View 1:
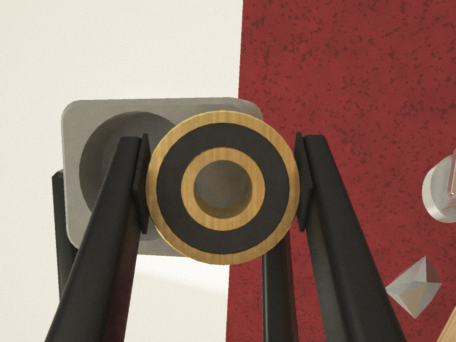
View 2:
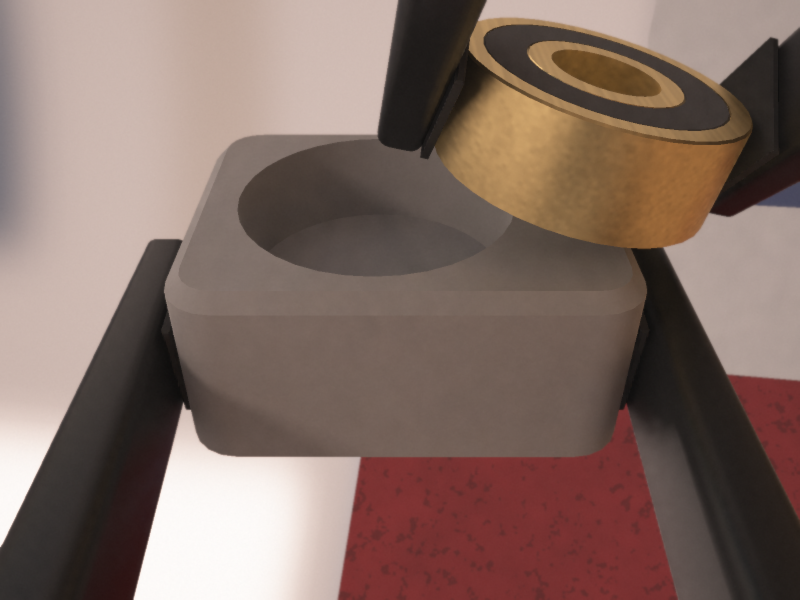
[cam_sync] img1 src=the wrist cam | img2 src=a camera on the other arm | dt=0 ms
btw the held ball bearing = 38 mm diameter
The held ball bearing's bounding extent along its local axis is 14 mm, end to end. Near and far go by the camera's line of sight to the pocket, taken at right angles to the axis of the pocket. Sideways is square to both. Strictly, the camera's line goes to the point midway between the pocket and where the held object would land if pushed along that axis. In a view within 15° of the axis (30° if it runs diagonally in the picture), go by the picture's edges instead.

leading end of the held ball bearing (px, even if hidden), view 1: x=222, y=181
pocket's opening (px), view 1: x=138, y=177
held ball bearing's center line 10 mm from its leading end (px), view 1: x=222, y=187
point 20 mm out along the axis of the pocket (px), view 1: x=107, y=187
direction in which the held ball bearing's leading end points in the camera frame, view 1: [-0.02, -0.11, 0.99]
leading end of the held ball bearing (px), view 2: x=568, y=169
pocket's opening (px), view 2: x=376, y=197
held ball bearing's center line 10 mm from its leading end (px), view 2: x=594, y=101
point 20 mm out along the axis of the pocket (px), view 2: x=373, y=57
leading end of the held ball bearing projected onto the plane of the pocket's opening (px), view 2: x=563, y=198
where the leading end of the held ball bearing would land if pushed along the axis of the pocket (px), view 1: x=226, y=179

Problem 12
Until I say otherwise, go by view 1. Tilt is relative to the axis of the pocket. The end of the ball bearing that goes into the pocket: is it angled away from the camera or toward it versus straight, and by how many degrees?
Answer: Away from the camera, 12°

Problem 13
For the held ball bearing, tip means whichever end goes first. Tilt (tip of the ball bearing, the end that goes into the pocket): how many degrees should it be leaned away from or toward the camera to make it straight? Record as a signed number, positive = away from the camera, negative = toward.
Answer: -12°

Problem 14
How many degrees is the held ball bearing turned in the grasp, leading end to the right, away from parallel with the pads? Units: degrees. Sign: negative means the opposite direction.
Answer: 0

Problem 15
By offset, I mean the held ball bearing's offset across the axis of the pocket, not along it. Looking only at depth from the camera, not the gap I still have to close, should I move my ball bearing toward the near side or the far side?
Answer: Toward the far side.

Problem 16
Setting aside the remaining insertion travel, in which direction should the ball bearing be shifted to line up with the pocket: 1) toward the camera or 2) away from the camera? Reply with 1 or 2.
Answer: 2

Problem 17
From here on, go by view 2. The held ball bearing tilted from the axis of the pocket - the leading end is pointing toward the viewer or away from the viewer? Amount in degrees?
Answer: 2° toward

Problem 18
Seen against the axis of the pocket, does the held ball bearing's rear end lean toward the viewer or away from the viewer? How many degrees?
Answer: 2° away

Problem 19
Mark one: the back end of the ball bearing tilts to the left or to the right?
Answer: right

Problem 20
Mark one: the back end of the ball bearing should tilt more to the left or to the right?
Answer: left

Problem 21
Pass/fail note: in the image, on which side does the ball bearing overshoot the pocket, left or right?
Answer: Right

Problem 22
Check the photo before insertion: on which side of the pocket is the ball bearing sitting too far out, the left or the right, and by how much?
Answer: The right, 26 mm
